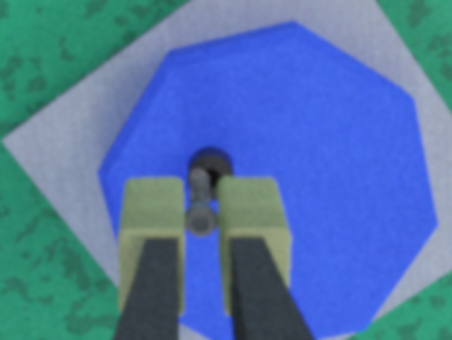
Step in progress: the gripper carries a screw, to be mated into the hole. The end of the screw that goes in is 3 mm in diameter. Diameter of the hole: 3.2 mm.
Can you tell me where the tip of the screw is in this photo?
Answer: [197, 177]
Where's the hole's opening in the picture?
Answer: [210, 178]
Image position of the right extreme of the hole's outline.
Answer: [221, 178]
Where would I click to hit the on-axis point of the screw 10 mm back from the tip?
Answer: [199, 201]
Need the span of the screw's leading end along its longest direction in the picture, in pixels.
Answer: 20
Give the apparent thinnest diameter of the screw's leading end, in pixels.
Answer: 18
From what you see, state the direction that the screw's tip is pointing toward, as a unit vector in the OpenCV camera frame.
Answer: [-0.03, -0.35, 0.94]
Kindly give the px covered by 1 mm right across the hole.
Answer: 6.5
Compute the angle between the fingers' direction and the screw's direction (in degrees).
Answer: 0
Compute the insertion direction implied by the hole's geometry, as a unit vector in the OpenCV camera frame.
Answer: [0.00, -0.25, 0.97]
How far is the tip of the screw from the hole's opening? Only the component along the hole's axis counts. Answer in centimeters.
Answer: Hard to tell from nearly end-on: roughly 0 to 1.4 cm. A side view would help.
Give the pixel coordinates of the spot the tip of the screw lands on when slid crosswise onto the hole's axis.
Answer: [210, 180]
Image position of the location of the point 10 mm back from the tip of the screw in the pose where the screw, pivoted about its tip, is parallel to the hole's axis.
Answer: [196, 194]
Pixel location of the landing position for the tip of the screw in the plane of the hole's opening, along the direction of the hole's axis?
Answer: [198, 175]
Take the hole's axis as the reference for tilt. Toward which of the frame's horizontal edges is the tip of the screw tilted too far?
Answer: Toward the top edge
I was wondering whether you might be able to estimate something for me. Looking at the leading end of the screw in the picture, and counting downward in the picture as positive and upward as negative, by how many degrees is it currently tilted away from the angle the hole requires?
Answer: -6°
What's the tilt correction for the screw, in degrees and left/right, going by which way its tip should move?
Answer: 2° right
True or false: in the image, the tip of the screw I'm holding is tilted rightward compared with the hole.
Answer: False
